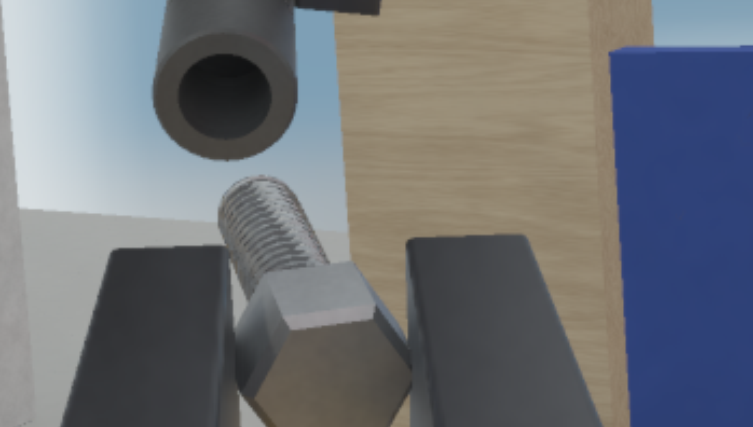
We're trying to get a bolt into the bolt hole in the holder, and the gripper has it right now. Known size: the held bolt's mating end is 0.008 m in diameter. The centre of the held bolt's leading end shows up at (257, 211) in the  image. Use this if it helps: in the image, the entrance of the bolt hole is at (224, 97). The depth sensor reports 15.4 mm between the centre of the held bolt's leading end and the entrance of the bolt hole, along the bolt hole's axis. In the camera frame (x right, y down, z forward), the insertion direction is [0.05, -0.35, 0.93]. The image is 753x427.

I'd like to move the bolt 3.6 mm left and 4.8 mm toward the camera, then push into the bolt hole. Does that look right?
Not yet. Tilt the bolt's rear end 11 degrees left and 2 degrees away from the camera, pivoting on its tip. Then make that move, and push it straight in.
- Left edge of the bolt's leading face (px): (217, 213)
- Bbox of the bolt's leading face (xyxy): [217, 174, 297, 248]
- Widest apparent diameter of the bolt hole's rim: 94 px
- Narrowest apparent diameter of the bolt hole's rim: 85 px
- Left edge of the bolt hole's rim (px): (177, 95)
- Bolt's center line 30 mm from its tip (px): (331, 380)
